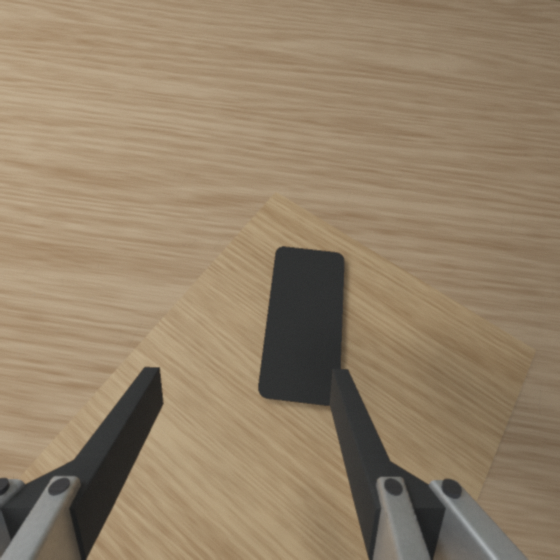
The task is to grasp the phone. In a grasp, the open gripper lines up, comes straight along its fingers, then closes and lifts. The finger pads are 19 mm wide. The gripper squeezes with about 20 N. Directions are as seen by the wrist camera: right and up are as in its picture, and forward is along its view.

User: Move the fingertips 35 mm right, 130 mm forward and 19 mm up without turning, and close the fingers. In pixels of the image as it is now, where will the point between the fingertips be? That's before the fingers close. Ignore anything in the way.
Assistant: [304, 311]

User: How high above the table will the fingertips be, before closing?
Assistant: 16 mm

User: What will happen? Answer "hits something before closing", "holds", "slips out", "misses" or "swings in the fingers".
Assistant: misses
